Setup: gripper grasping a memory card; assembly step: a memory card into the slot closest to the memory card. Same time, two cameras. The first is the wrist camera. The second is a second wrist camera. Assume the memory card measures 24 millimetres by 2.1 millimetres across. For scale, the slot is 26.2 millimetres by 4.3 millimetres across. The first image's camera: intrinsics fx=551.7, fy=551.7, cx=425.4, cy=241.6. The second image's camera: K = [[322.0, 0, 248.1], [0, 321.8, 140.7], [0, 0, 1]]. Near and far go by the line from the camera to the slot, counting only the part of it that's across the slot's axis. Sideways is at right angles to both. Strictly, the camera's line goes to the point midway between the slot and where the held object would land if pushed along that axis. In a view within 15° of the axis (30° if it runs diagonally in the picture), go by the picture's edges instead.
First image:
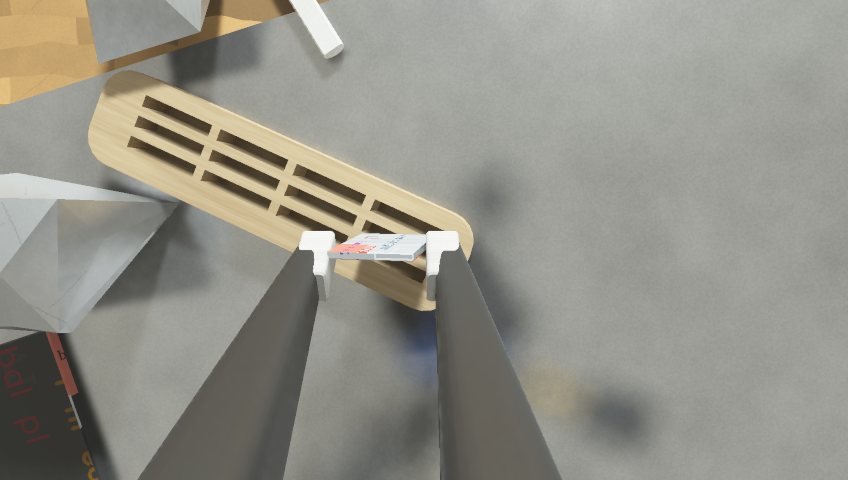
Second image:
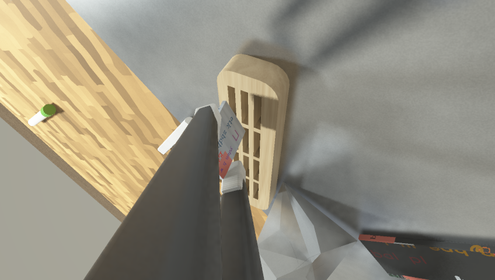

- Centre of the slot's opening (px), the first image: (398, 241)
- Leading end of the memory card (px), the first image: (397, 237)
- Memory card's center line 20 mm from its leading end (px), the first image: (381, 248)
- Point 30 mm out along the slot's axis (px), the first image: (381, 249)
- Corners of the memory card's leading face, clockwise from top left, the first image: (362, 233), (434, 234), (434, 241), (362, 239)
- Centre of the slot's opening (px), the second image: (244, 108)
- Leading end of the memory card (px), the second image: (234, 116)
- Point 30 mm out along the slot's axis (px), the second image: (216, 149)
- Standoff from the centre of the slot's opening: 7.2 mm
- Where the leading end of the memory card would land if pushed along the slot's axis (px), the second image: (241, 107)
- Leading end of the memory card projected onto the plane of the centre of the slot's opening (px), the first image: (401, 235)

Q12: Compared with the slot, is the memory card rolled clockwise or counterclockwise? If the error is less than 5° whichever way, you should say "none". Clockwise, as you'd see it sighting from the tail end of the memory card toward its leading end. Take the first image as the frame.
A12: Counterclockwise

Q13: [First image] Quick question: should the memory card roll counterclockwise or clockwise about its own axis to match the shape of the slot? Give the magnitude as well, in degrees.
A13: 23.8° clockwise

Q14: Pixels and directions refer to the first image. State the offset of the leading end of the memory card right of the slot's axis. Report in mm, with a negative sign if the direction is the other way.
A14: 1.0

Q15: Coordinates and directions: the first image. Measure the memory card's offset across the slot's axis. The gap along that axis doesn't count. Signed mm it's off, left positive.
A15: -1.0 mm

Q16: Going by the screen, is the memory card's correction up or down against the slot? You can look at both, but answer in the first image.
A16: The correction is down on the screen.

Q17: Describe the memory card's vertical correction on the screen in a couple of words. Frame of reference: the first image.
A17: Move it down

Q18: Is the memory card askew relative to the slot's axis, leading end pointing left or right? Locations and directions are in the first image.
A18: Right

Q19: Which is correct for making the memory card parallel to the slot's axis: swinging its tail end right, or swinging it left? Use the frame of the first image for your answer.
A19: Right

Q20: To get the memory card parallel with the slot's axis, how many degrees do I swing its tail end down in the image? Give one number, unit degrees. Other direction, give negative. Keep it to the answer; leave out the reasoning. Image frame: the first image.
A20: -5.4

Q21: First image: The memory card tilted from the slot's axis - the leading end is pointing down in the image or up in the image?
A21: Up

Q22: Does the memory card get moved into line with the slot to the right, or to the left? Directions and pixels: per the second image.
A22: right

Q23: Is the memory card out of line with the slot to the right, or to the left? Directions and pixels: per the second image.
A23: left
